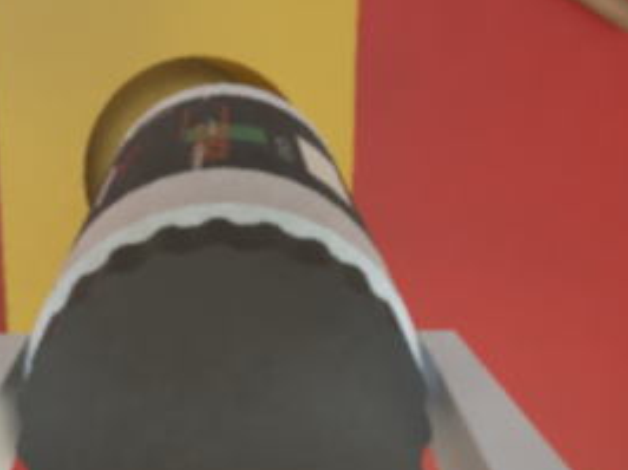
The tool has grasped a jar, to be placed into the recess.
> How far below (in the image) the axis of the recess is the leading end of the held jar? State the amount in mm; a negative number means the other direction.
1

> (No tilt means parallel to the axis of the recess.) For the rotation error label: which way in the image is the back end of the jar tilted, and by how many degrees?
Left, 12°

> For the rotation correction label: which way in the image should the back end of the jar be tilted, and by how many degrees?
Right, 12°

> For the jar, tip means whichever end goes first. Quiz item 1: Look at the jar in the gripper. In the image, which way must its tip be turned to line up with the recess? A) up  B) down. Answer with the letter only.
B

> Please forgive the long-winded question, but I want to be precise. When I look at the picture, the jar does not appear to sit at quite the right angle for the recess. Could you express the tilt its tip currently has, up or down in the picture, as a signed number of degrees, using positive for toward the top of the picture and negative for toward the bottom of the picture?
+6°

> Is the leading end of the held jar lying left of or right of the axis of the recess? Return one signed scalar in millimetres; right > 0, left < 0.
-2

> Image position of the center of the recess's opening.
(201, 175)

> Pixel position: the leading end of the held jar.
(224, 199)

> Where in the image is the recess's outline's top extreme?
(198, 55)

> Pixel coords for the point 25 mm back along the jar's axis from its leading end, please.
(225, 227)

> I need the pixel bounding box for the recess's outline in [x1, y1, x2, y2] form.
[83, 56, 311, 287]

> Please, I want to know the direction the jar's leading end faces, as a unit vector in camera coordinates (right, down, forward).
[-0.05, -0.36, 0.93]

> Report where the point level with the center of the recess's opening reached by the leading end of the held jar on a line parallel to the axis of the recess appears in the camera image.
(194, 178)
